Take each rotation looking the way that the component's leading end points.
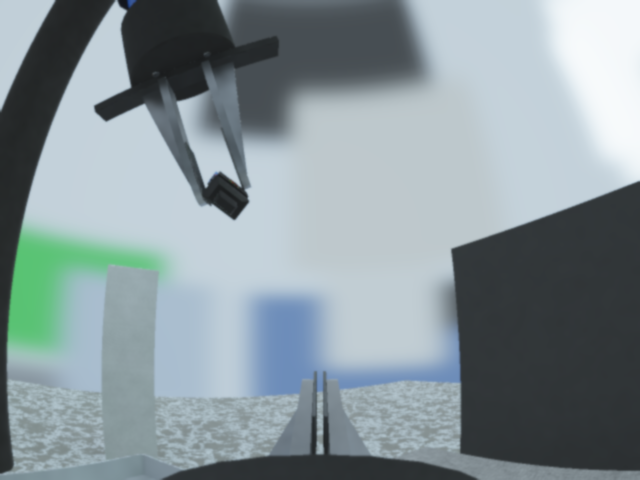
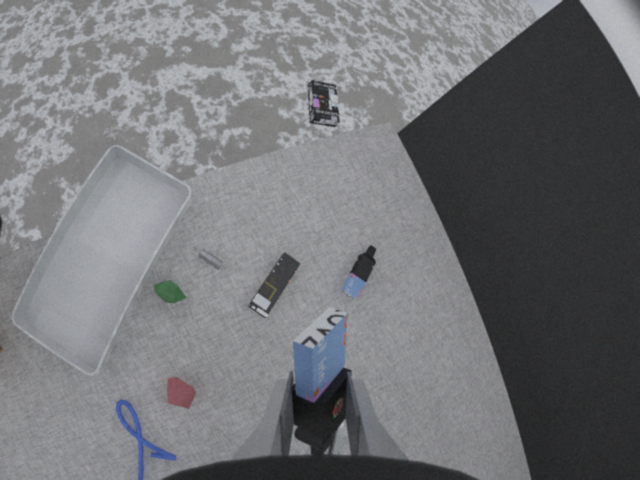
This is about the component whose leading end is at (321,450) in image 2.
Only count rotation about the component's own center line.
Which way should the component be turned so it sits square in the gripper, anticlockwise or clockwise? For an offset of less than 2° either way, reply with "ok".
anticlockwise
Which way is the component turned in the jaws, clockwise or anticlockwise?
clockwise
